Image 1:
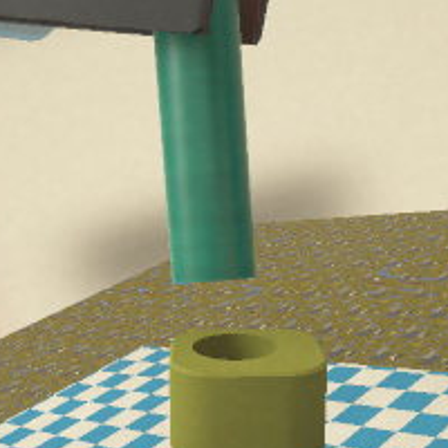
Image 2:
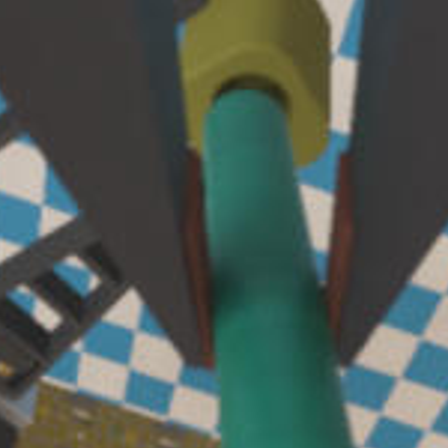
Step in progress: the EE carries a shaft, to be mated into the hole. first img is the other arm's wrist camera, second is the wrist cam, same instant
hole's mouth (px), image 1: [234, 346]
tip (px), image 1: [214, 279]
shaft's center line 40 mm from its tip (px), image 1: [197, 47]
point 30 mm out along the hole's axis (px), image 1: [235, 177]
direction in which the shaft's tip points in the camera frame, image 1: [0.07, 0.99, 0.11]
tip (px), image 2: [245, 132]
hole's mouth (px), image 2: [251, 112]
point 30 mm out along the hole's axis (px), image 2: [240, 222]
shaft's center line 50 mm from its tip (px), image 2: [269, 314]
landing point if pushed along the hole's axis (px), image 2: [249, 91]
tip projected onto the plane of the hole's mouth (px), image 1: [214, 343]
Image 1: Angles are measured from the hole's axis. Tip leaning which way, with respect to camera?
Toward the camera.
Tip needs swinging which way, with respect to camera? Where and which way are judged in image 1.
Away from the camera.
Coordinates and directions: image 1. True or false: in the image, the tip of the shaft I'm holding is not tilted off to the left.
True
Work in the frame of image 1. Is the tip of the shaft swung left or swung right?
It's swung right.
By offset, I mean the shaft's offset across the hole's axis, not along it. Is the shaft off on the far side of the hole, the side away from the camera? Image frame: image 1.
Yes
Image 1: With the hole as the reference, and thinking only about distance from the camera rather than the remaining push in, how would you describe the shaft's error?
Further from the camera than the target
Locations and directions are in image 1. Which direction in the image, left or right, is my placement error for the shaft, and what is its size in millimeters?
Left, 4 mm
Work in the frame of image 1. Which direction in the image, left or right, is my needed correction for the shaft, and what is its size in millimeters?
Right, 4 mm
